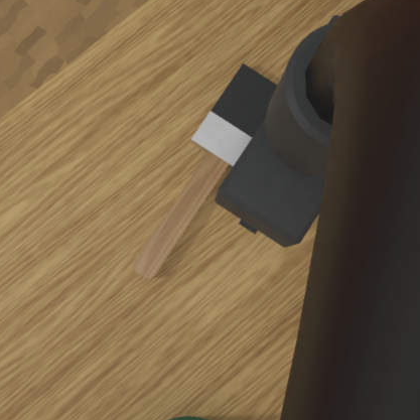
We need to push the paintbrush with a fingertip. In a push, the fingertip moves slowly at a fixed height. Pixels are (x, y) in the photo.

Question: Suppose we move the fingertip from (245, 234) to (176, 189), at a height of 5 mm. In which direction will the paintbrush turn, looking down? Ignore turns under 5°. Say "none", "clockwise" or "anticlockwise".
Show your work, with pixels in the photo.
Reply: In the photo, it goes mostly left.
The center of mass is at (220, 156).
The push's line passes below the center of mass.
Pushing left, below the center of mass, turns it clockwise.
Answer: clockwise
